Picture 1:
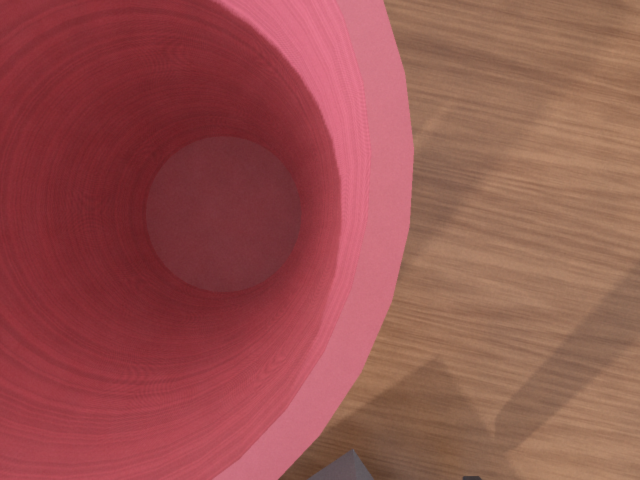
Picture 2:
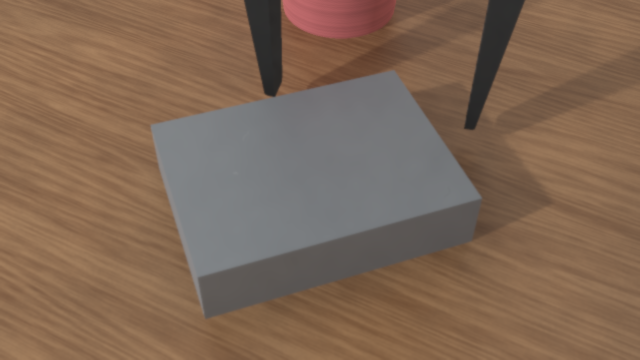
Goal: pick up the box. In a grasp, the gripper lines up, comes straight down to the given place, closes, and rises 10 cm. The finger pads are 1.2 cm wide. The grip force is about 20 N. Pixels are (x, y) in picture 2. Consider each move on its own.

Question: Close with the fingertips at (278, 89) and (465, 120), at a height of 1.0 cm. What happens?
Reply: It slips out as the fingers close.

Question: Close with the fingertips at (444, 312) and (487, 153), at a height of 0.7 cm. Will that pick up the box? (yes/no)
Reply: no
